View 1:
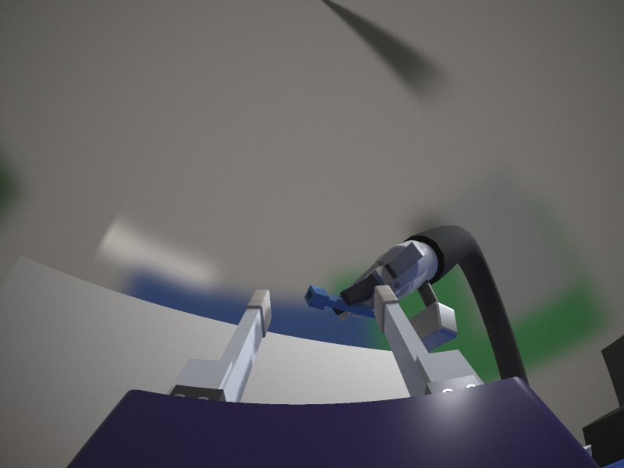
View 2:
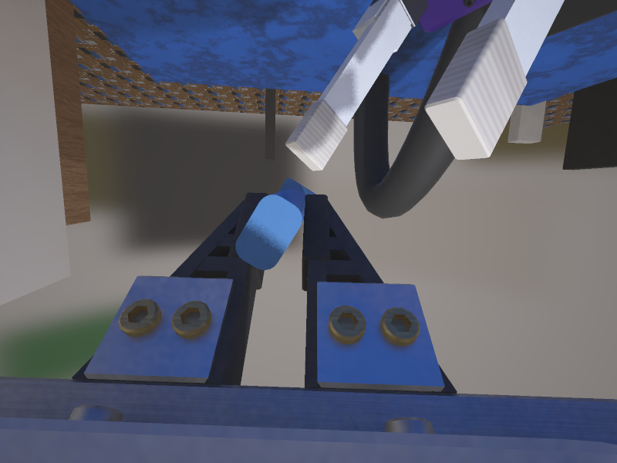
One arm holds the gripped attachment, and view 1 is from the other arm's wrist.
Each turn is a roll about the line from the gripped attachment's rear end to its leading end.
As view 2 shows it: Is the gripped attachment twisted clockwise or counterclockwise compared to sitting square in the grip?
clockwise

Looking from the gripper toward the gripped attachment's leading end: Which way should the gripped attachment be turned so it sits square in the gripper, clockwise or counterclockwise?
counterclockwise

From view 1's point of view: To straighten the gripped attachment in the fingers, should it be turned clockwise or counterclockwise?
clockwise

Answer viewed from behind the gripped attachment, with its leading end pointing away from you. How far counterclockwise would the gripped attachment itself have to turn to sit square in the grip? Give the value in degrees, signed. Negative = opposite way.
31
